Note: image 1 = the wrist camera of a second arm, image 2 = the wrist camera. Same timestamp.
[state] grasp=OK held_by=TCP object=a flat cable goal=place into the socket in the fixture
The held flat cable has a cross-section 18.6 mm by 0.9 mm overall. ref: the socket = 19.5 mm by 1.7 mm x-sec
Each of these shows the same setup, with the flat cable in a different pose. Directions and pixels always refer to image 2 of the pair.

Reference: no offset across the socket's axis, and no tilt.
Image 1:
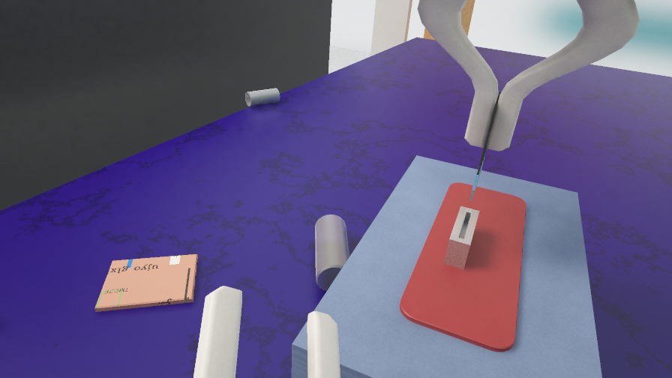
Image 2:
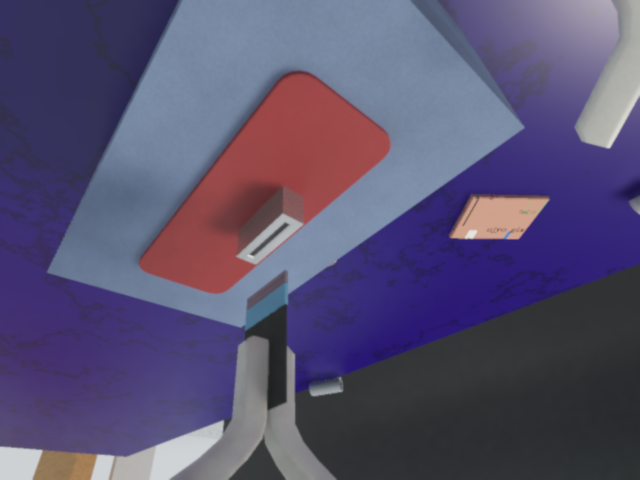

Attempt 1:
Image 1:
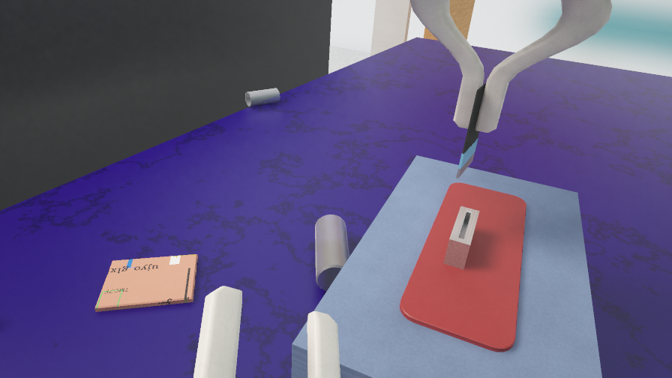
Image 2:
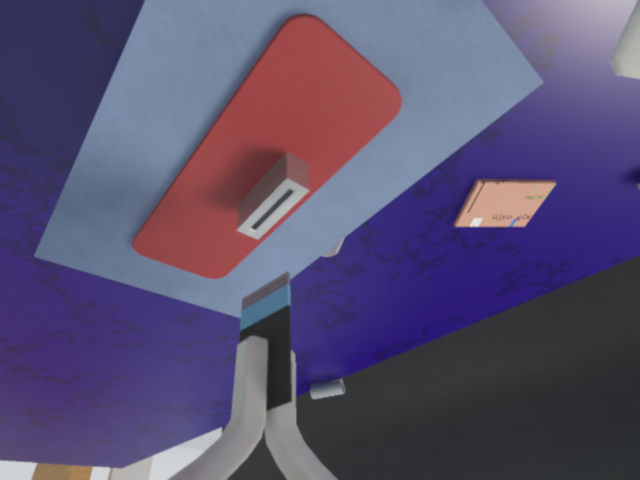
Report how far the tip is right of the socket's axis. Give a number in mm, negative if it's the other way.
-1.3
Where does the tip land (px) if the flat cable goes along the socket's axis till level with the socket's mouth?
(266, 238)
